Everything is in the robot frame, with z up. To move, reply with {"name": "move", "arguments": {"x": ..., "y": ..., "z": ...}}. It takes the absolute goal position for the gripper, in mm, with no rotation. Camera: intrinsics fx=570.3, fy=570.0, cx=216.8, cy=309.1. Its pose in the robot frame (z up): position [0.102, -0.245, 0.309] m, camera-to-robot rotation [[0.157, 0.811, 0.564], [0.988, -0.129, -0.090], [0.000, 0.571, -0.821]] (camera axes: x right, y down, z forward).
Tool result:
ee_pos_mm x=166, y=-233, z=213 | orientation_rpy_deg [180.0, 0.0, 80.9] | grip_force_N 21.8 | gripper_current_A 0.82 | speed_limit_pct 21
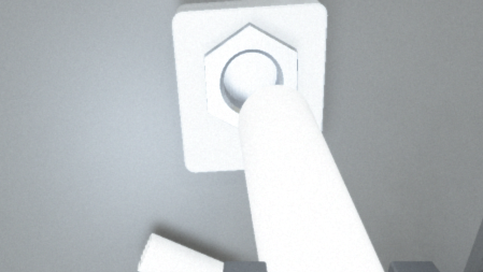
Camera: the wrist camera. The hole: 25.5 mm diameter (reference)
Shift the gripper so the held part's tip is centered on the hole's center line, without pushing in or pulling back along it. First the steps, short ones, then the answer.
Now at x=166, y=-233, z=213
Move by x=8, y=-4, z=0
x: 166 + 8 = 174
y: -233 - 4 = -237
z: 213 + 0 = 213
Answer: {"name": "move", "arguments": {"x": 174, "y": -237, "z": 213}}
